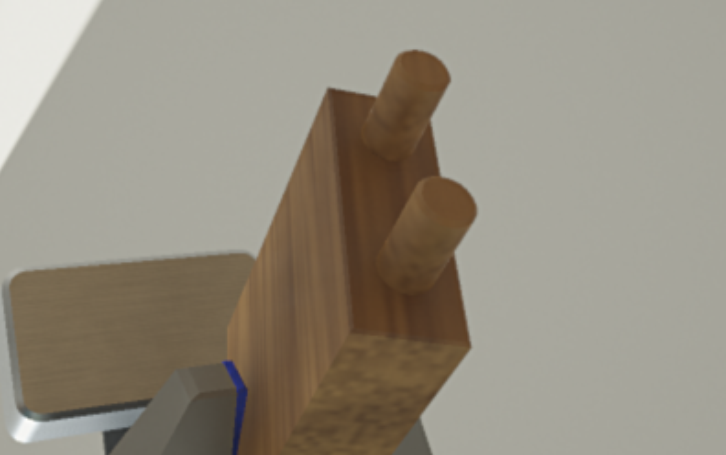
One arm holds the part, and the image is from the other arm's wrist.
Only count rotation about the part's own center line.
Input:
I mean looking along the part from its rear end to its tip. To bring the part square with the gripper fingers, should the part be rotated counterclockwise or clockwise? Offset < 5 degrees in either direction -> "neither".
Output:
clockwise
